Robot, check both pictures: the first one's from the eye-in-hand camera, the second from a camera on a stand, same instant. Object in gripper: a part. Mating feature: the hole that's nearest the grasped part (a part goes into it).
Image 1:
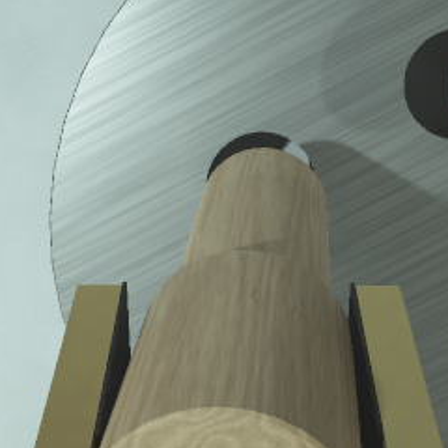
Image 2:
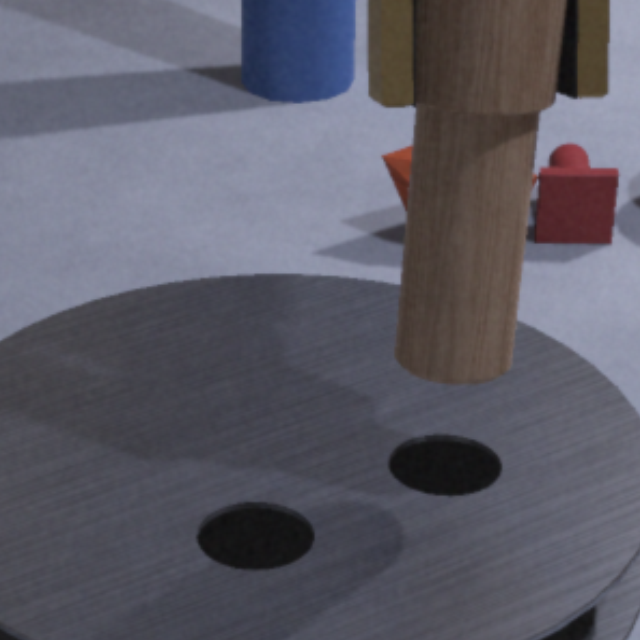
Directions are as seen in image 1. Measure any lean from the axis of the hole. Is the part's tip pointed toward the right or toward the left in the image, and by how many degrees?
Toward the right, 4°

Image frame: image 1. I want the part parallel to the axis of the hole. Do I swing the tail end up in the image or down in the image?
up

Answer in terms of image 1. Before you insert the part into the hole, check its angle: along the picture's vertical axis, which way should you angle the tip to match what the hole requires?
Down

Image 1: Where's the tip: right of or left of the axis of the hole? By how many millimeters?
0 mm

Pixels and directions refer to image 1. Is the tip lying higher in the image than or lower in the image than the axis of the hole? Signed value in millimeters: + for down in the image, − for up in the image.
-1
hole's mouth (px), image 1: (261, 186)
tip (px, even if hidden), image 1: (264, 204)
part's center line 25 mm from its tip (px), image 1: (258, 250)
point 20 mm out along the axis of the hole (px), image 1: (263, 202)
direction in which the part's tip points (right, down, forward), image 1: [0.05, -0.30, 0.95]
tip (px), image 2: (451, 367)
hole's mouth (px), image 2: (444, 464)
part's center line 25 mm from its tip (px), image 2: (462, 263)
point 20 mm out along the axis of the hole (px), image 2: (449, 393)
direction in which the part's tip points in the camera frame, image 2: [-0.03, 0.91, 0.41]
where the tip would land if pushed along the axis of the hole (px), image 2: (445, 467)
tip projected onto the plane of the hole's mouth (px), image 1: (261, 182)

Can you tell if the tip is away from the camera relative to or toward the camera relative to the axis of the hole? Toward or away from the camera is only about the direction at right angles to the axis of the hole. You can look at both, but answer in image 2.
toward

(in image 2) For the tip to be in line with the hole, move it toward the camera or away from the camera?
away
